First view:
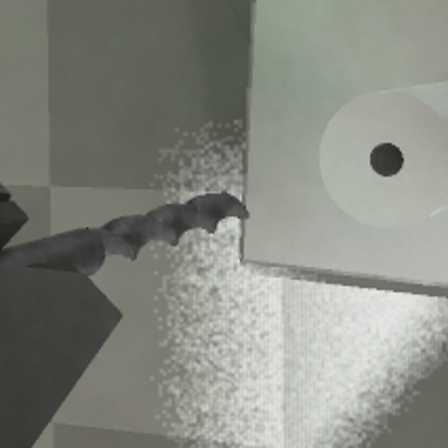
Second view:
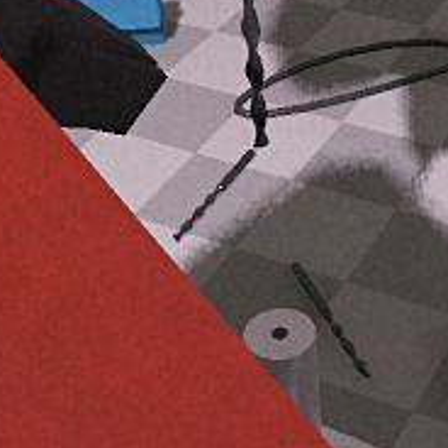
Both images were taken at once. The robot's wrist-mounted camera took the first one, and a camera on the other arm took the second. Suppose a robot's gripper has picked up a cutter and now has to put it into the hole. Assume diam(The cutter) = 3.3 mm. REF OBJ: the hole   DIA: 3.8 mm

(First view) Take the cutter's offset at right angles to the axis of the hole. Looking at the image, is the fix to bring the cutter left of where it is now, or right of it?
The fix is to bring it right.
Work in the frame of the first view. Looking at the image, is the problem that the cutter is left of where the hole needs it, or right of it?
It's left of it.
